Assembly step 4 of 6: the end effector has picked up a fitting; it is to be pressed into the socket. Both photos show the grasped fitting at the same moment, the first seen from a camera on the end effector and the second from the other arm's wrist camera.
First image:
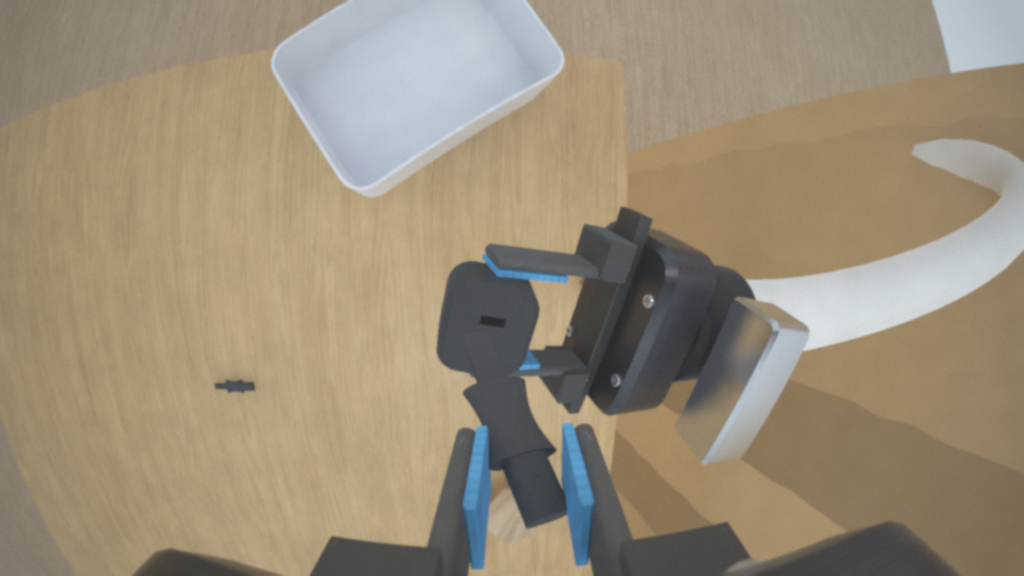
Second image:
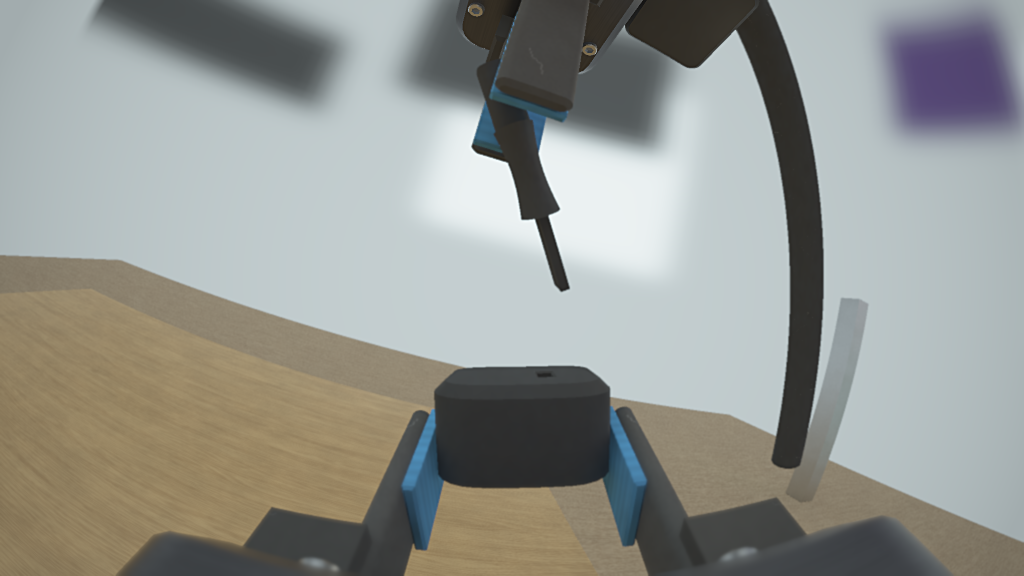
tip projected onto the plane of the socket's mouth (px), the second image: (563, 368)
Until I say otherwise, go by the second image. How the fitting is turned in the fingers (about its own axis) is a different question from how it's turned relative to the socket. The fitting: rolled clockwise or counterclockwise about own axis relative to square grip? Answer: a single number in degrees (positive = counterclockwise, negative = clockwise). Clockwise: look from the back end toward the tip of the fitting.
-17
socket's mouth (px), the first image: (493, 322)
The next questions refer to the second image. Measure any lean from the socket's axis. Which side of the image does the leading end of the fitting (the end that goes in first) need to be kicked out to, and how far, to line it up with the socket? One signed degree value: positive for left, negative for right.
15°
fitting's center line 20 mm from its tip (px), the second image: (535, 198)
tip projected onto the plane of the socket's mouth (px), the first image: (472, 304)
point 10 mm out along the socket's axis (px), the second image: (544, 323)
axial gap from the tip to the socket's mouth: 18 mm
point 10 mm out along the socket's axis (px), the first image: (495, 339)
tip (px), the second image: (562, 287)
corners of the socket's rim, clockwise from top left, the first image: (481, 315), (506, 320), (504, 328), (479, 324)
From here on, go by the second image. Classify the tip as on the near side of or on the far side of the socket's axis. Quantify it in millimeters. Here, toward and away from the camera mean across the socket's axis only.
8 mm to the far side
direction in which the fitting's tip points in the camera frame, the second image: [0.30, 0.92, 0.23]
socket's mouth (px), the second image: (545, 374)
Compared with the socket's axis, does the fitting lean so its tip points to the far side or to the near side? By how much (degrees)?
20 degrees to the far side
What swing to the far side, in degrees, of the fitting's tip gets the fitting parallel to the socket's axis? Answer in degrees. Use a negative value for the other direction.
-20
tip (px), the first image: (474, 334)
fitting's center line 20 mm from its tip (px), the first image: (499, 400)
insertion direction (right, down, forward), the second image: [0.02, 1.00, -0.08]
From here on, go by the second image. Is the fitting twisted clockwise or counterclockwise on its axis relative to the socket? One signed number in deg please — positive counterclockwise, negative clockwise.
4
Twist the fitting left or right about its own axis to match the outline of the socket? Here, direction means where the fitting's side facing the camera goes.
left
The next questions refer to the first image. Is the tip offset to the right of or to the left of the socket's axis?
left
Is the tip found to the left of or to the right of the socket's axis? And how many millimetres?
6 mm left
